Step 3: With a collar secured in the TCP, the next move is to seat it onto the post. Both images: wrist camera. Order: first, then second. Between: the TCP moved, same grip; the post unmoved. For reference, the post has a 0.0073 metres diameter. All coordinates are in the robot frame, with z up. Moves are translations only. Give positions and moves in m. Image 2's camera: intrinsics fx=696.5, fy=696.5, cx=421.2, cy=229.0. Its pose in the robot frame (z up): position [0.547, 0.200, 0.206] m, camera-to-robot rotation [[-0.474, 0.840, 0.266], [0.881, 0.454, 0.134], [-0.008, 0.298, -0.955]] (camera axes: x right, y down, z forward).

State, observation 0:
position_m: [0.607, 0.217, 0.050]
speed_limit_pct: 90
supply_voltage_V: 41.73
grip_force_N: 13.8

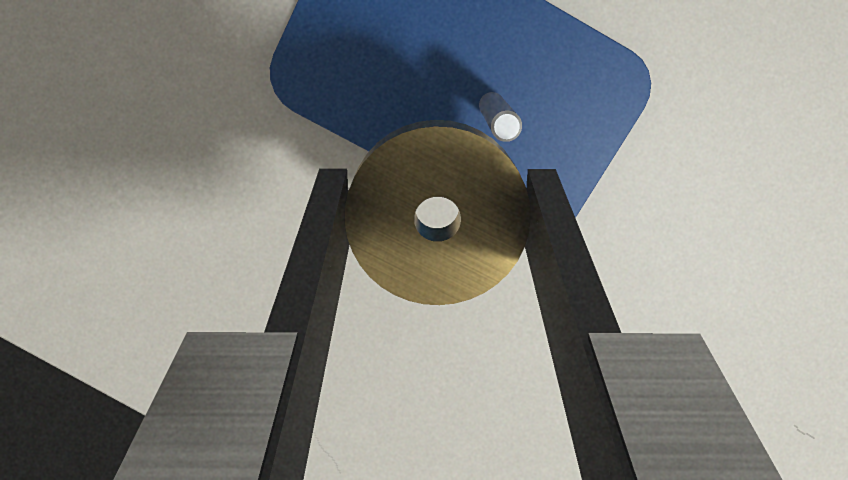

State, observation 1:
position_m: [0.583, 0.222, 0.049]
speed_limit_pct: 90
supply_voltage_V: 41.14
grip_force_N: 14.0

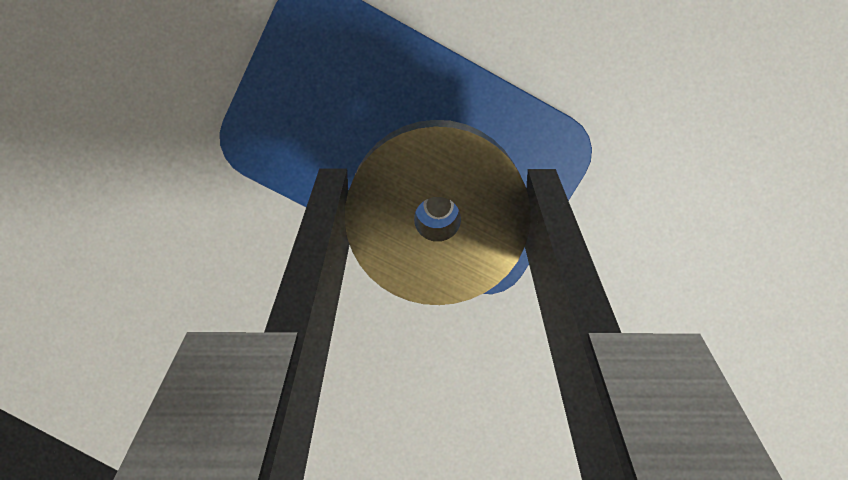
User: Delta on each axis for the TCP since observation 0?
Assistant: [-0.024, 0.005, -0.001]
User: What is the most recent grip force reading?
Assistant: 14.0 N
